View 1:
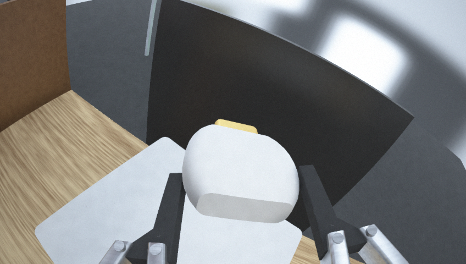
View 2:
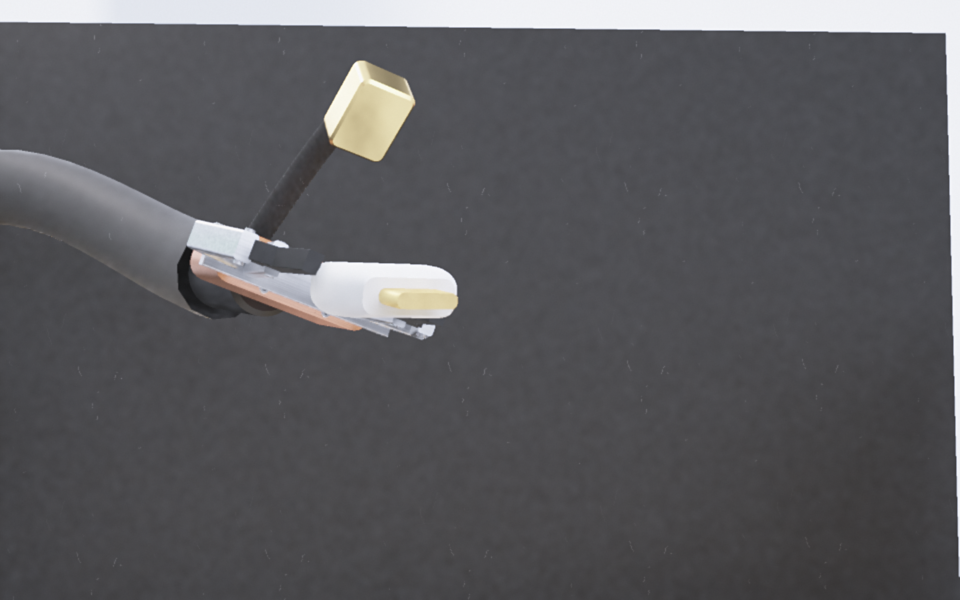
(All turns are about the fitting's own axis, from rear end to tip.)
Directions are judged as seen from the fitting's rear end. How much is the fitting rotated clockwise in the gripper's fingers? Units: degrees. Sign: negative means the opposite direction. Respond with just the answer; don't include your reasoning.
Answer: 19
